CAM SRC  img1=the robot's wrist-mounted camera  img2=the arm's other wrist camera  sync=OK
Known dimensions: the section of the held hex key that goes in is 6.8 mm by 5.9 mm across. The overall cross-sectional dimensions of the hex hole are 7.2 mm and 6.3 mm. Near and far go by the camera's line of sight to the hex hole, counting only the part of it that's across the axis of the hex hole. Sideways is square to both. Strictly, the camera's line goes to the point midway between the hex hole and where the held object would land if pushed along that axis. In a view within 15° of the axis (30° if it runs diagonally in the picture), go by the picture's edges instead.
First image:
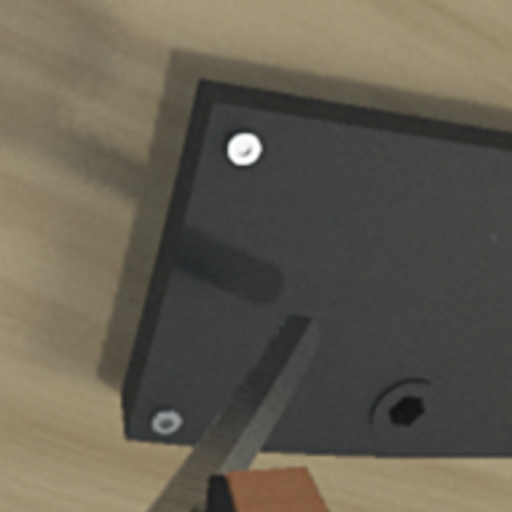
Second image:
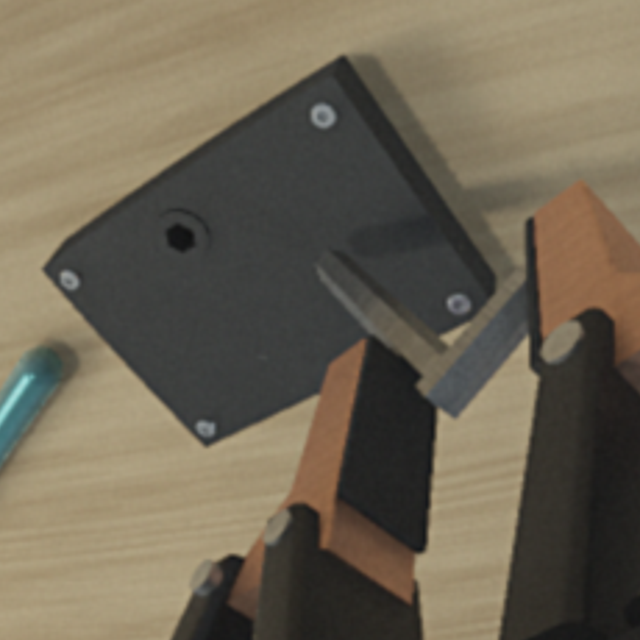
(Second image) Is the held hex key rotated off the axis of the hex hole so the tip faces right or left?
left

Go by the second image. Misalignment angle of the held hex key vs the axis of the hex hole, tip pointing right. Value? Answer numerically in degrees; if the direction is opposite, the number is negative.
-15

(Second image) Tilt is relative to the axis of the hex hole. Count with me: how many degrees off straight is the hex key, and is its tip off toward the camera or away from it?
26 degrees, away from the camera.

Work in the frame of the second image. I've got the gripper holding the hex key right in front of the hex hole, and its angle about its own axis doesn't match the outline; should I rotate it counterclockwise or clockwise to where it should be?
Rotate it 10° clockwise.

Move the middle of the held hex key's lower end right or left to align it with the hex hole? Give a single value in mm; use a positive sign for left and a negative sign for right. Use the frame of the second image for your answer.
29
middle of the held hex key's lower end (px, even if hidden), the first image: (300, 333)
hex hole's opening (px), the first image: (406, 411)
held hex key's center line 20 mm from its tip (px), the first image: (261, 396)
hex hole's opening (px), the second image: (180, 238)
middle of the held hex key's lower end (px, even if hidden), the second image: (331, 265)
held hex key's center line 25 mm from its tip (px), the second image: (371, 304)
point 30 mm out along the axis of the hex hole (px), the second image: (130, 324)
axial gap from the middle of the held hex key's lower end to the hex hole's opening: 7 mm
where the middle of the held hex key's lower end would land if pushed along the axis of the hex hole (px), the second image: (338, 245)
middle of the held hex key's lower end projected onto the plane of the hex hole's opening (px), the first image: (288, 307)

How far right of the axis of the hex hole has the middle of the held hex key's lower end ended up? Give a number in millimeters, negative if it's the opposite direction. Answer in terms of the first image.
-9

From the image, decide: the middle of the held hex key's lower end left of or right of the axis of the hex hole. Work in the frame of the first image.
left
